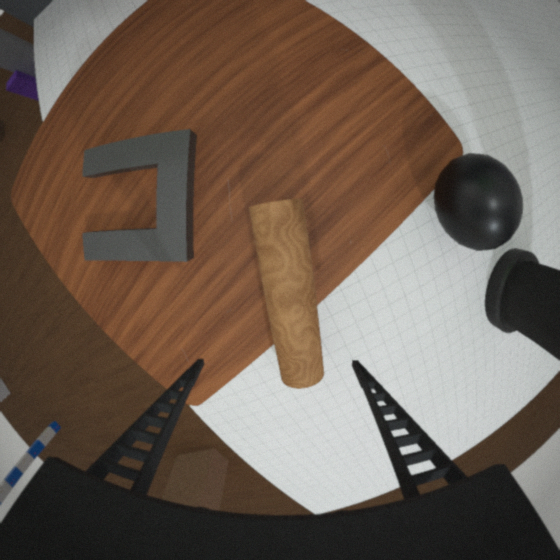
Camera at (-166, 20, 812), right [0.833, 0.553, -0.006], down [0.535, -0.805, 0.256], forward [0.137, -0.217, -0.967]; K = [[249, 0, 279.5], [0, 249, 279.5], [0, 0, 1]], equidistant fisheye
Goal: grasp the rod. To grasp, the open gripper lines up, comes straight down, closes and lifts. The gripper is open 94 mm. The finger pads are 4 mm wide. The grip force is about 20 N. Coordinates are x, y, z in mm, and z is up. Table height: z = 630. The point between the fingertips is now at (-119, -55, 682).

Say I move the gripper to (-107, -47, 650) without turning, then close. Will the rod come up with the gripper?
Yes
